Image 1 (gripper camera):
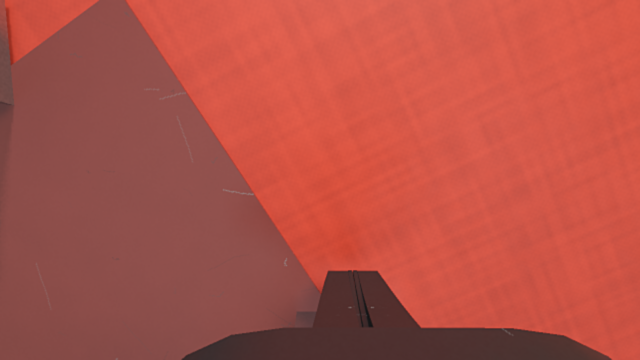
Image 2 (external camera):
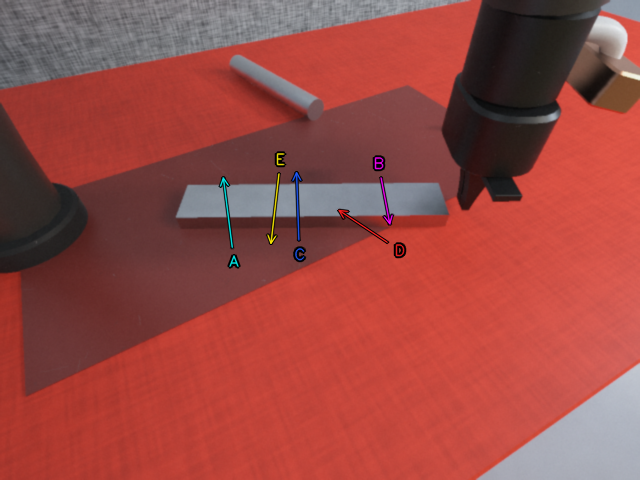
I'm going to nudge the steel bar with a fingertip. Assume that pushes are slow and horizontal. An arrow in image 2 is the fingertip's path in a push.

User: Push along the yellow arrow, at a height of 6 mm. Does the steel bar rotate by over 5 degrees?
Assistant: Yes.
